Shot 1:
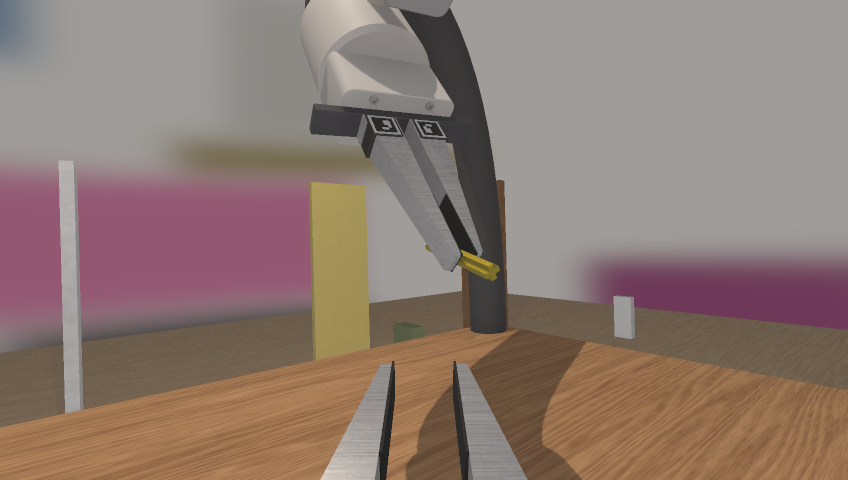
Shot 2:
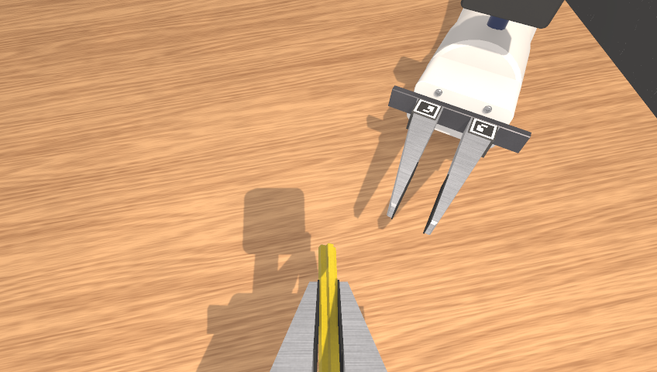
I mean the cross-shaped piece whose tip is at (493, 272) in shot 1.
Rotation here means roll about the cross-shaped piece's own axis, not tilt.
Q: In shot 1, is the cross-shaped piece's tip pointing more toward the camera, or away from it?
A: Toward
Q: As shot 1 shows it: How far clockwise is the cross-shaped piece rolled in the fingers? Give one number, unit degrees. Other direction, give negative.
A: -25
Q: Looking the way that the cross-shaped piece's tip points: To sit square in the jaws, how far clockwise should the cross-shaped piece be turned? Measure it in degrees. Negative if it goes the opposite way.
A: -25
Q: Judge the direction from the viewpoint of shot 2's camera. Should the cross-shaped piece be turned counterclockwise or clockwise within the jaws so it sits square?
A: Counterclockwise
